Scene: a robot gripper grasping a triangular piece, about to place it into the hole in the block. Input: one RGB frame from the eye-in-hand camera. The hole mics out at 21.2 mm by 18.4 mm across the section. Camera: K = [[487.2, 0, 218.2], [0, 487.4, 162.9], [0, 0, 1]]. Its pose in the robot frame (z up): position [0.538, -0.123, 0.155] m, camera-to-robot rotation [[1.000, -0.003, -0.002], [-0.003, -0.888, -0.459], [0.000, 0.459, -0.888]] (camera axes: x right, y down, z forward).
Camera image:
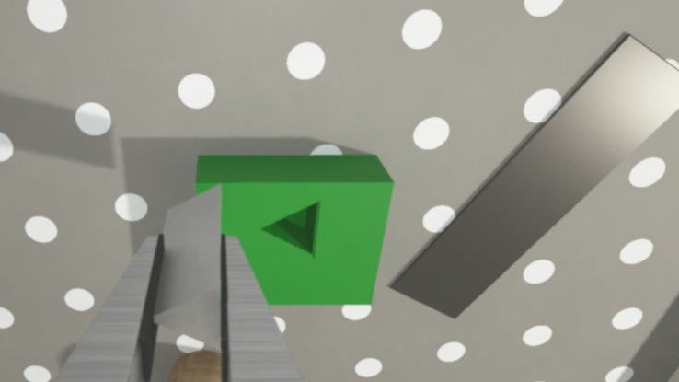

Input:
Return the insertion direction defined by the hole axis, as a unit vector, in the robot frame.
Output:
[0.00, 0.00, -1.00]
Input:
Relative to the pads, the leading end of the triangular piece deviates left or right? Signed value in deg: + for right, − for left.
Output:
1
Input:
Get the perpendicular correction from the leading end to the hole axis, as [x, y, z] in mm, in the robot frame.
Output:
[31.0, -13.2, 0.0]
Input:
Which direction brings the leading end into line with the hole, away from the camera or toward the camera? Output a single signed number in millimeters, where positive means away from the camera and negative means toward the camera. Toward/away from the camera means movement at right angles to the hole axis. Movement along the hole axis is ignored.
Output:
16.7
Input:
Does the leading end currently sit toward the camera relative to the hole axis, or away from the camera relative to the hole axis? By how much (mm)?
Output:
toward, 16.7 mm
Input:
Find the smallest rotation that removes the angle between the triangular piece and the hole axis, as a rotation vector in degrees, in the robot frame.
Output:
[0, 1, 0]
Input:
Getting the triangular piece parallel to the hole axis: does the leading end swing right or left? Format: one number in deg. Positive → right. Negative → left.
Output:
0
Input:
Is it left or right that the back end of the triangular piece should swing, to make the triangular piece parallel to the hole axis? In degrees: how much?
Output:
0°
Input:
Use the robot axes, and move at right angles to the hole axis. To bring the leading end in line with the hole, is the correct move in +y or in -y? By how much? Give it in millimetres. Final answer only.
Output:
-y, 13.2 mm
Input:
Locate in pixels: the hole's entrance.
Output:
(296, 230)
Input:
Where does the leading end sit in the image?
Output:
(203, 210)
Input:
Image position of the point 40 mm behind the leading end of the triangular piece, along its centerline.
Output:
(196, 302)
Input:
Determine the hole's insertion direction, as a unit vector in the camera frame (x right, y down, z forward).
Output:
[0.00, -0.46, 0.89]
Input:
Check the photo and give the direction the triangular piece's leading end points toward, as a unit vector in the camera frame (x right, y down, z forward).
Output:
[0.01, -0.46, 0.89]
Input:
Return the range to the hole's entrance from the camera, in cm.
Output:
16.7 cm
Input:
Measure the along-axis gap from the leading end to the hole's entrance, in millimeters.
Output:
7.9 mm
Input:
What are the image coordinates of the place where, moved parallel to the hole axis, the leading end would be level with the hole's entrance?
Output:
(203, 197)
